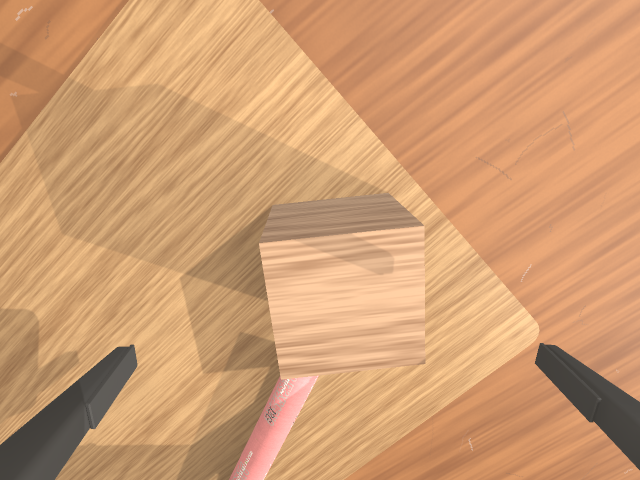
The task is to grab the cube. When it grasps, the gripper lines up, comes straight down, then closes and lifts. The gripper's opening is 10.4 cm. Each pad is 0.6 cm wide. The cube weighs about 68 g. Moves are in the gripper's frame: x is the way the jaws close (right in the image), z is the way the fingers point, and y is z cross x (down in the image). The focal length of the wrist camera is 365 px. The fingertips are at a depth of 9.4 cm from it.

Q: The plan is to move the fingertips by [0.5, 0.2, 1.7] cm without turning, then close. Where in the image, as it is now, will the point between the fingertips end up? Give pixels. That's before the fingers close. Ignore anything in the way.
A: [352, 324]

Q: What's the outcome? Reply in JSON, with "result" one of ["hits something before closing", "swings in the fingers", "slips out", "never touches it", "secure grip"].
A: {"result": "never touches it"}
